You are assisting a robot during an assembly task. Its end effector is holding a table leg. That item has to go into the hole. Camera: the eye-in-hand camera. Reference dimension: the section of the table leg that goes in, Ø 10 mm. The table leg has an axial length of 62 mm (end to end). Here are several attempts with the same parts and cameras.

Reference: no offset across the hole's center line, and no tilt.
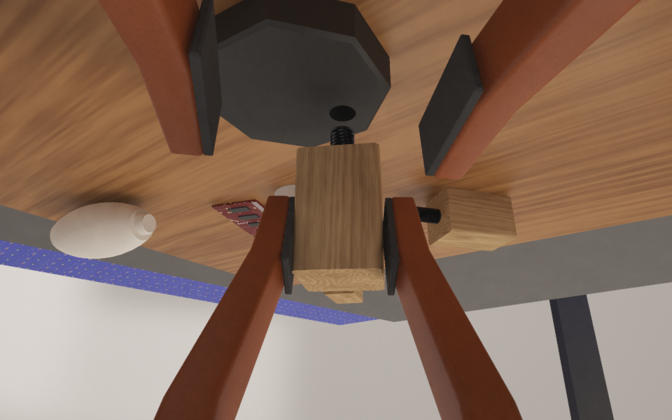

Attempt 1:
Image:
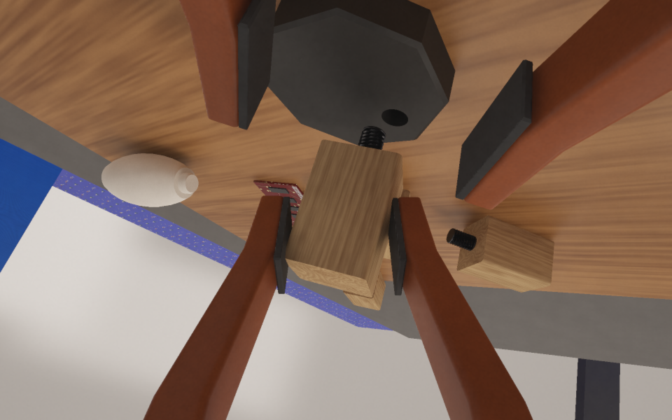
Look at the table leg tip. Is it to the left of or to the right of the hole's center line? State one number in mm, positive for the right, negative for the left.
-6.3
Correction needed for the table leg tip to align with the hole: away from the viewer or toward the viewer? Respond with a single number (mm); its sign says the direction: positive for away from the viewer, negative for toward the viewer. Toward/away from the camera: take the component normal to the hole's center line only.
-0.5
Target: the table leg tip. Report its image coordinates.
(374, 132)
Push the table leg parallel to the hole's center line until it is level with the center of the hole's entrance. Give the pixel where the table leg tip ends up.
(379, 114)

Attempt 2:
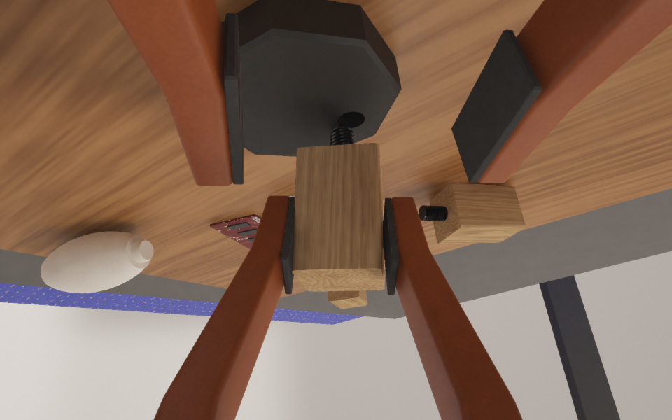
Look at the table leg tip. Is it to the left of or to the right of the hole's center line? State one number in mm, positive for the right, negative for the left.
-4.1
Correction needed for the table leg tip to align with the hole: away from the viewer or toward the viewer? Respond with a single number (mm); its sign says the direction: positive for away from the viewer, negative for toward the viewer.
-5.3
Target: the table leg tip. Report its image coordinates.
(342, 132)
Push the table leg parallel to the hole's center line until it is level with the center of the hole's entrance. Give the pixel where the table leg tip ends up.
(342, 129)
